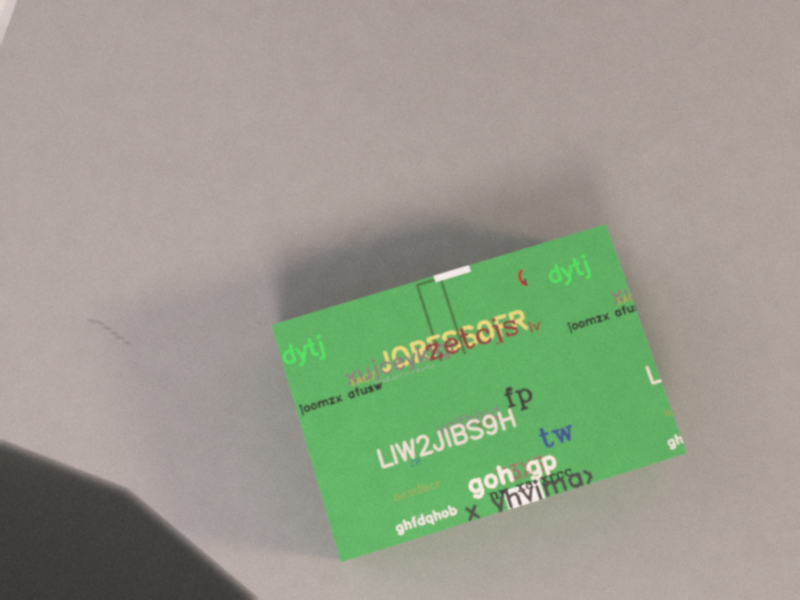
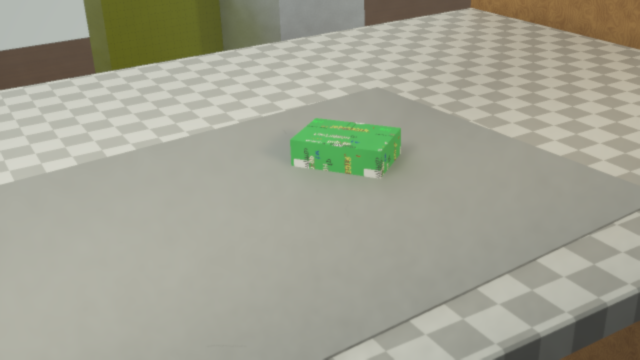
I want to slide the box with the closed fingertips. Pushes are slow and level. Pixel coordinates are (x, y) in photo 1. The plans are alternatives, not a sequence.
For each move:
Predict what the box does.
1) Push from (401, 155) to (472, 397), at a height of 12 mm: It slides along with almost no turn.
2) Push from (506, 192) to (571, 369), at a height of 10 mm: It slides, and turns clockwise by about 40° (seen from above).
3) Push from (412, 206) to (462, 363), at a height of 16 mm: It slides along with almost no turn.
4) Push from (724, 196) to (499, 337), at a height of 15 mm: It slides, and turns counterclockwise by about 20° (seen from above).
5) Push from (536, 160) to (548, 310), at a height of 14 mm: It slides, and turns clockwise by about 25° (seen from above).
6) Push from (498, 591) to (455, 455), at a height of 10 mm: It slides, and turns clockwise by about 20° (seen from above).
